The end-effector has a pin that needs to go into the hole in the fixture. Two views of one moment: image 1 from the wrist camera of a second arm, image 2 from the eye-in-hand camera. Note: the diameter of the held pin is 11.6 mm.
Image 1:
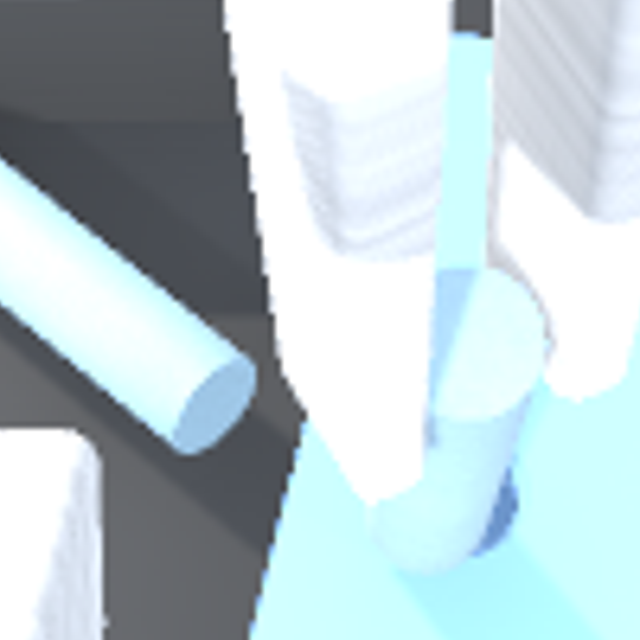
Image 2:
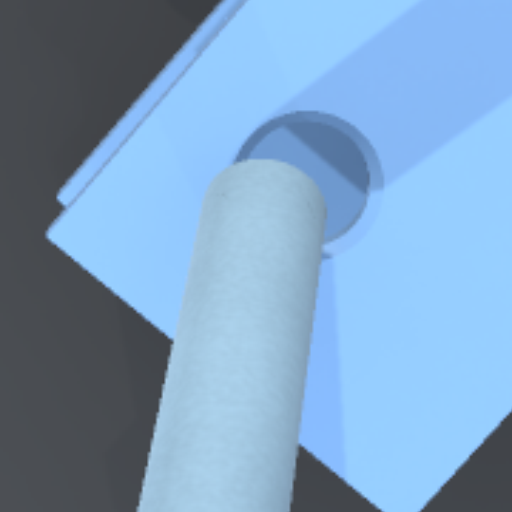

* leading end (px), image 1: (426, 512)
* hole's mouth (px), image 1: (454, 492)
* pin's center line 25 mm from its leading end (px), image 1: (438, 460)
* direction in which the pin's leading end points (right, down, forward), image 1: [-0.07, 0.34, 0.94]
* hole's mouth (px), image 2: (306, 187)
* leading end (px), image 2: (264, 211)
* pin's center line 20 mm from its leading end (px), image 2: (242, 340)
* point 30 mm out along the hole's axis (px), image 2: (325, 259)
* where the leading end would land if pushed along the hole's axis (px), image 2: (263, 206)
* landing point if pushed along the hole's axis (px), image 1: (427, 525)
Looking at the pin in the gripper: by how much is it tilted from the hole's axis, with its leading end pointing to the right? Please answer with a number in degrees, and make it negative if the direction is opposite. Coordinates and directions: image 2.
+6.9
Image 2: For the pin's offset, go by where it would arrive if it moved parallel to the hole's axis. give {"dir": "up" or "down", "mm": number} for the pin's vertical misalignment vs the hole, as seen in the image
{"dir": "down", "mm": 1.8}
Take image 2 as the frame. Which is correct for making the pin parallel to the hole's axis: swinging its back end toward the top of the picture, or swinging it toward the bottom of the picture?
up
